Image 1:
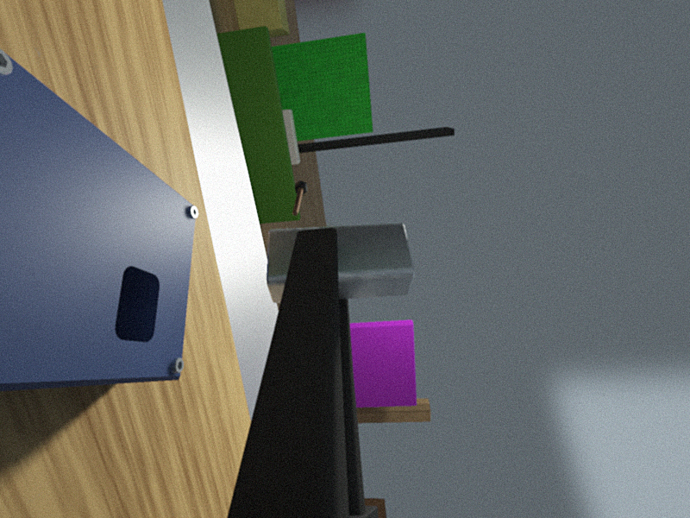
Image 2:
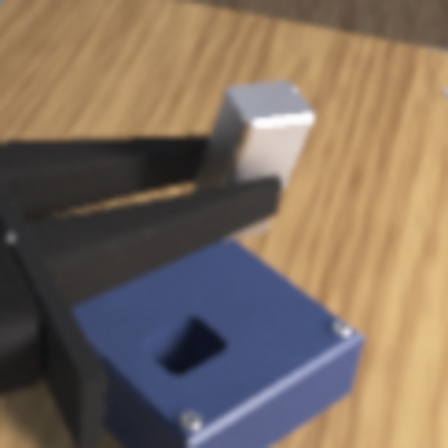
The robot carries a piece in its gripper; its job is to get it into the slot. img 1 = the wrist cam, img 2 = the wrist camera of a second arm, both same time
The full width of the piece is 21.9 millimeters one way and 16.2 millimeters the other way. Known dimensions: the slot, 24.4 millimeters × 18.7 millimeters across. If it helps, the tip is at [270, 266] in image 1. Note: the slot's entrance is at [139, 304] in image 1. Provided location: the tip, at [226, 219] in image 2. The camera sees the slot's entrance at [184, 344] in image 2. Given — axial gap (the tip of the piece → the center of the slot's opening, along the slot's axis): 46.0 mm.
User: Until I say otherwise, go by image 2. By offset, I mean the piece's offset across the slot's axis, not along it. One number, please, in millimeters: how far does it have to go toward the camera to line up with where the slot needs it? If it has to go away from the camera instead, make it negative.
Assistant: +7.3 mm
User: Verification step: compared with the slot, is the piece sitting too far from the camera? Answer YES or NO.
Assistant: YES
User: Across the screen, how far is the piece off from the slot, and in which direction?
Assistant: 7.4 mm to the right
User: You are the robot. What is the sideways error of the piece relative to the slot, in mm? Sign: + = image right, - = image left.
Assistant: +7.4 mm
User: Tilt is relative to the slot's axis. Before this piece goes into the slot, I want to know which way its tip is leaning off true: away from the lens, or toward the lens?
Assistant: Away from the lens
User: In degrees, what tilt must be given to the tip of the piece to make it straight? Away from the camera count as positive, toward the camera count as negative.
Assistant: -5°
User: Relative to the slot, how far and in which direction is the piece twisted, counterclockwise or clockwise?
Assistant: It's twisted 16° clockwise.
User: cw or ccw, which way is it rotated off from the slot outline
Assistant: cw
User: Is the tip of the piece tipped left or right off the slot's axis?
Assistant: Left
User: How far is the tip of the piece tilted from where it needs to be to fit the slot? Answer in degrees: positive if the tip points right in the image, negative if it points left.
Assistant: -9°
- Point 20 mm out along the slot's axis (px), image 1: [194, 301]
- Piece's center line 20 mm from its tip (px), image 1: [330, 263]
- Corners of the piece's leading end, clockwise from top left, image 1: [268, 228], [274, 253], [273, 303], [265, 281]
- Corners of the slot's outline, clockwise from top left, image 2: [136, 343], [193, 312], [233, 346], [175, 380]
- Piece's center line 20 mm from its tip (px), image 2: [244, 170]
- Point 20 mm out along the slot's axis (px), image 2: [190, 297]
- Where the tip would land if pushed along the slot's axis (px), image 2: [210, 332]
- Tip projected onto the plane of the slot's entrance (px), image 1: [144, 276]
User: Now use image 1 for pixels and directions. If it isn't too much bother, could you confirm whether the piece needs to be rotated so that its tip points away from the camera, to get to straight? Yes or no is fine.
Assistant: Yes
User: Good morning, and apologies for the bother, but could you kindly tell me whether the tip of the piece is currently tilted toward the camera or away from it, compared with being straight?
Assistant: Toward
